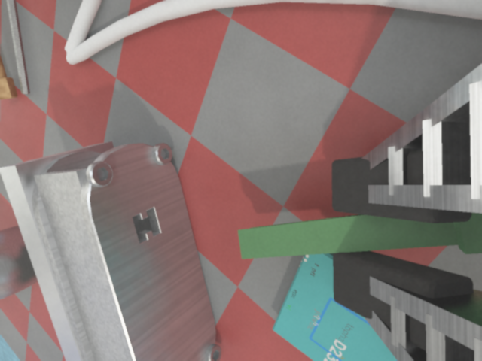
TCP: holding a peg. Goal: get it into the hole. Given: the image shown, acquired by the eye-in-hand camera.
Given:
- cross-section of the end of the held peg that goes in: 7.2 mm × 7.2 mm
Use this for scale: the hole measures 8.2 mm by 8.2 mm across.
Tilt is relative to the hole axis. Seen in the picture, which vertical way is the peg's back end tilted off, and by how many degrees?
Up, 8°
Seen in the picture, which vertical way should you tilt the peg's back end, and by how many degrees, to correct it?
Down, 8°
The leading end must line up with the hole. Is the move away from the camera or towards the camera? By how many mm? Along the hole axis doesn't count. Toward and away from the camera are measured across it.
towards, 6.5 mm
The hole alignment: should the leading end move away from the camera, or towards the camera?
towards
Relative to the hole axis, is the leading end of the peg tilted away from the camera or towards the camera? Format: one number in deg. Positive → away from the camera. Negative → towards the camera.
0
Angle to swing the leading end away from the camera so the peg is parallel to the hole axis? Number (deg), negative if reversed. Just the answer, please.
0
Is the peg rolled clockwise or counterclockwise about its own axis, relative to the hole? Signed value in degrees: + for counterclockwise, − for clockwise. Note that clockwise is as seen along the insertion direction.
-17
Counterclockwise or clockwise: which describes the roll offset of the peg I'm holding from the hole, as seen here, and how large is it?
Clockwise, 17°.
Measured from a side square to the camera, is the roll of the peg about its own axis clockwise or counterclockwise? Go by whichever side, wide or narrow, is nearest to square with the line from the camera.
counterclockwise
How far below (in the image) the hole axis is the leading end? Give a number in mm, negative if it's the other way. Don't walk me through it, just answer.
3.1
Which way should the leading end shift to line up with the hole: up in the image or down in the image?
up
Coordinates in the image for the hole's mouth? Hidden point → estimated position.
(147, 225)
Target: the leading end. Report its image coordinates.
(247, 242)
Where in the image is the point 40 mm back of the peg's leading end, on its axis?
(414, 226)
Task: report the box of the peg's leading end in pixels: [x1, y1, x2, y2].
[238, 227, 257, 258]
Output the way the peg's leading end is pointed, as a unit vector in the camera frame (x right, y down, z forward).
[-0.80, 0.17, 0.57]
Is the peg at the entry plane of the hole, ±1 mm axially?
no
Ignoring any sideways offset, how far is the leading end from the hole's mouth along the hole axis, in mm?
32.1 mm
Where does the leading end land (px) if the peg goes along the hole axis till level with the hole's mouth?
(163, 236)
